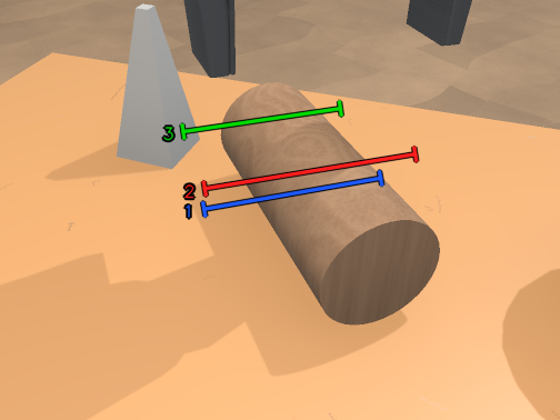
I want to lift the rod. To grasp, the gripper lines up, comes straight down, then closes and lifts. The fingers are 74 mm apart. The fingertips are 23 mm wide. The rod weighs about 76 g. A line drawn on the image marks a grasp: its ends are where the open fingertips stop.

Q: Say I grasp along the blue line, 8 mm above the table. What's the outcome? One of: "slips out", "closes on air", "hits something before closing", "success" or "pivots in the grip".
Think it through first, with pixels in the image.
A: Open fingertips: (204, 209) and (380, 178)
Way in: clear.
The fingers overlap it by 33 mm from their tips.
Width at the pads: 41 mm
Once gripped, the pads press on it head-on.
Weight: about 76 g
Center of mass: (314, 188), 15 mm horizontally from the middle of where it's gripped
The pads can hold that.
Answer: success
